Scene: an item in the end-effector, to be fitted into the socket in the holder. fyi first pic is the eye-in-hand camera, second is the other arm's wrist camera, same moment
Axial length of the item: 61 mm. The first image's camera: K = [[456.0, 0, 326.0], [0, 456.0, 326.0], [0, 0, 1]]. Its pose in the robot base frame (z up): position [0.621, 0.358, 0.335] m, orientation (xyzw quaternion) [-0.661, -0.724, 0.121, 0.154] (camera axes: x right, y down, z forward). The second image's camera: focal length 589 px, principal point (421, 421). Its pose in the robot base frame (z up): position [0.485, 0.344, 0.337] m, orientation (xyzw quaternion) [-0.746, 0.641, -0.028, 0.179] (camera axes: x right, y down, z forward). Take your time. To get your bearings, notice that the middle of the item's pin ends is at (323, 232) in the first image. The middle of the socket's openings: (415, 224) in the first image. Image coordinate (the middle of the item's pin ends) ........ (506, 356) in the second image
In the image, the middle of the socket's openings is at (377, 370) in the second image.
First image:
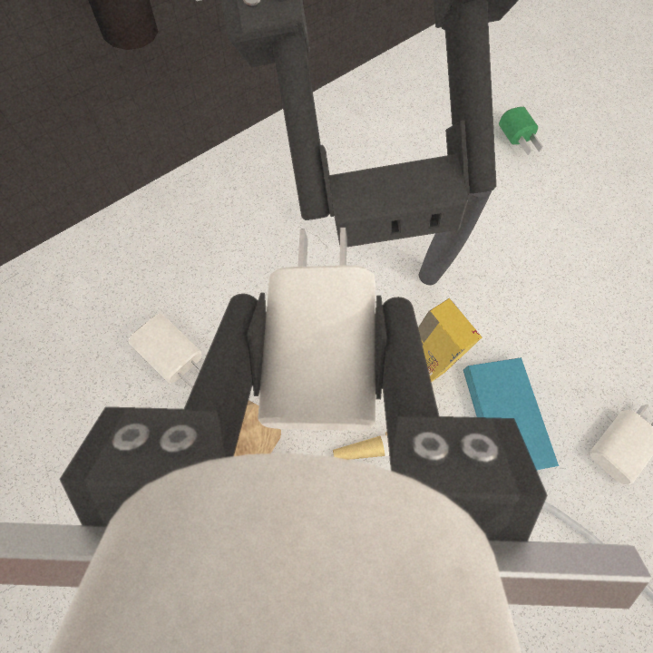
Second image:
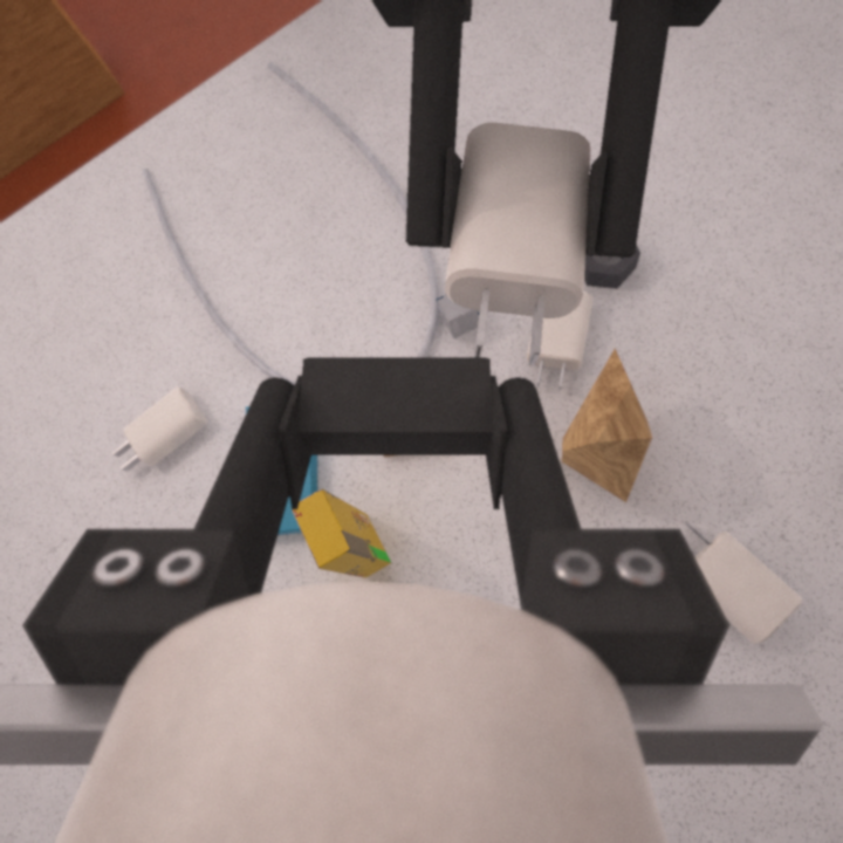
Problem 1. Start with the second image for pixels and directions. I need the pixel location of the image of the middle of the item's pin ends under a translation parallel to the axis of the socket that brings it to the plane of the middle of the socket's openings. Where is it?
(506, 361)

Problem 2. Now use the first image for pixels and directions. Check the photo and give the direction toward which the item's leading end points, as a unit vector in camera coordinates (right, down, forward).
[0.03, -0.94, 0.33]

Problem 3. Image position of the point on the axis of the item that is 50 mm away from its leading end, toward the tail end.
(318, 388)

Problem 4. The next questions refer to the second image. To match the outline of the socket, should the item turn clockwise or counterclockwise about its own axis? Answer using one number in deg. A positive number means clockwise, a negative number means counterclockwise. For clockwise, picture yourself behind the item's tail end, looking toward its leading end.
0.3

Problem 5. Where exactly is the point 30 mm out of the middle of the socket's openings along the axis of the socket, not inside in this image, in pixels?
(380, 262)

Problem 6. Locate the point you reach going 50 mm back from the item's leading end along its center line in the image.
(524, 180)

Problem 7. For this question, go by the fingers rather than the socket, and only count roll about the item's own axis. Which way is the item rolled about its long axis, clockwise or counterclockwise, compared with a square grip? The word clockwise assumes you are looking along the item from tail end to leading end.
counterclockwise

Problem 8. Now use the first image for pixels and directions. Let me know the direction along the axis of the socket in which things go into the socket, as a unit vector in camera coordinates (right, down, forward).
[-0.11, -0.93, 0.34]

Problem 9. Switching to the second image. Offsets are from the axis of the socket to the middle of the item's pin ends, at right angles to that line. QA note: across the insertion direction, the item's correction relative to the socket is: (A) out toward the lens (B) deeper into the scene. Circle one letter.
B

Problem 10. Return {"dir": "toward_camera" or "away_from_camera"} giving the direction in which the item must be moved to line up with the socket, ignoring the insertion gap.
{"dir": "away_from_camera"}

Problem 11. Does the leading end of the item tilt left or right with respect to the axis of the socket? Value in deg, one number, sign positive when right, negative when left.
-7.9

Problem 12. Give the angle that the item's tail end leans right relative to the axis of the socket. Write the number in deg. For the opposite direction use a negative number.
7.9

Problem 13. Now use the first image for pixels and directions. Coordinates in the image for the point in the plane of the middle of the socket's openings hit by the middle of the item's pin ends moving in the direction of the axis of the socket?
(323, 229)

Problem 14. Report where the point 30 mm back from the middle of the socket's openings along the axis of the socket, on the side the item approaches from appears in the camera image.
(432, 309)

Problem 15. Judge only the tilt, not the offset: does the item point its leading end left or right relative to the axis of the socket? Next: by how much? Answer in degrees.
right, 7.9 deg
